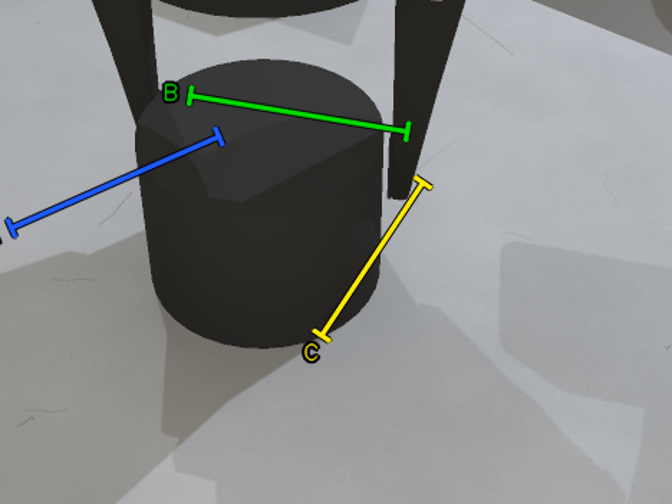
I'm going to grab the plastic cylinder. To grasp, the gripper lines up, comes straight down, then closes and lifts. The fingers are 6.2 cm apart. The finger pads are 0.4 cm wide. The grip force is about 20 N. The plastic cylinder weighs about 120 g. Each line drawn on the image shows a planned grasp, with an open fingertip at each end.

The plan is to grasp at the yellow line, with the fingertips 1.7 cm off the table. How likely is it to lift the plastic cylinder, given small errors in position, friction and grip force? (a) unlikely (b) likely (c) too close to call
a
